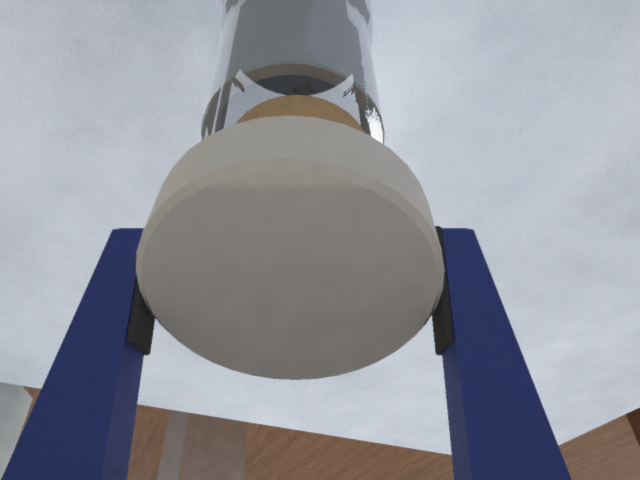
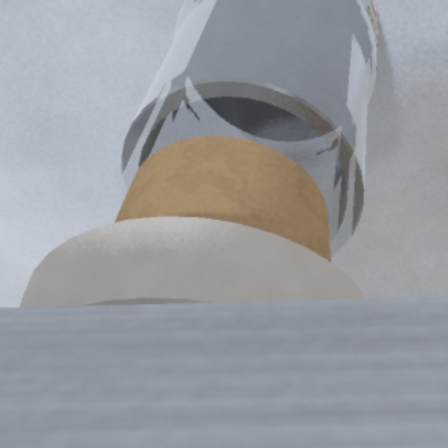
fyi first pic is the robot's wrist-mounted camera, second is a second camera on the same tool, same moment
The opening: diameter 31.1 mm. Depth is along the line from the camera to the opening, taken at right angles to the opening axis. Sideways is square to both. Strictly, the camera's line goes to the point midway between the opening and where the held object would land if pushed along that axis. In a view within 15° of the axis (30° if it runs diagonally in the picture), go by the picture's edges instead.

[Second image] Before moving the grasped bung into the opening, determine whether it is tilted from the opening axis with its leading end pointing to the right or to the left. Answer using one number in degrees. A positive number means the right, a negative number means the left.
-4
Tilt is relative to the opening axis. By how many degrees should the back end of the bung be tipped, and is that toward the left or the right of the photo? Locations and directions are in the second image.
4°, toward the left.
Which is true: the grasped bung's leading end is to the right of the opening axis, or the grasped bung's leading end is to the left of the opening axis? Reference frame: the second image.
left
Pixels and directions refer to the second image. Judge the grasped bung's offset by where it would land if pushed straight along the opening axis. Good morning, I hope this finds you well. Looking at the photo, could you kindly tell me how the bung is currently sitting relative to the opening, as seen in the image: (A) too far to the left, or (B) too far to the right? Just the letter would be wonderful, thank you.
A
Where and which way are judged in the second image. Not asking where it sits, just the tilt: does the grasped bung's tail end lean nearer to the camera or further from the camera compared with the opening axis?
further
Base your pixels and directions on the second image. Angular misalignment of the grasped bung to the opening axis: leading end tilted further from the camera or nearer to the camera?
nearer
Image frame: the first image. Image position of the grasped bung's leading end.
(298, 164)
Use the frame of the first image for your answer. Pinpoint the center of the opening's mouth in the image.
(293, 145)
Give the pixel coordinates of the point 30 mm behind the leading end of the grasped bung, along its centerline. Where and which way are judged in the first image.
(292, 273)
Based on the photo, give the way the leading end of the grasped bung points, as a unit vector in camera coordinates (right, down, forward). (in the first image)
[0.00, -0.65, 0.76]
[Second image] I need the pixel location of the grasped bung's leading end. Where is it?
(231, 214)
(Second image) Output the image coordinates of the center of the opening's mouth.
(244, 192)
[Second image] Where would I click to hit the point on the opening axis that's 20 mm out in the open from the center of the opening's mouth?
(222, 280)
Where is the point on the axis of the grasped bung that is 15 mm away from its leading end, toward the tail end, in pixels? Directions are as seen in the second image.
(218, 293)
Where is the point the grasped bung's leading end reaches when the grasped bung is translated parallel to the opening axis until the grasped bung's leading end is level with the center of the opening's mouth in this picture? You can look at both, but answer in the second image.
(237, 192)
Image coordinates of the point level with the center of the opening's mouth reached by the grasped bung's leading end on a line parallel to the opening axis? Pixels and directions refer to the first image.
(299, 145)
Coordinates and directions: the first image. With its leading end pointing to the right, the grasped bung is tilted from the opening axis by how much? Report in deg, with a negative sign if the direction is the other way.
1
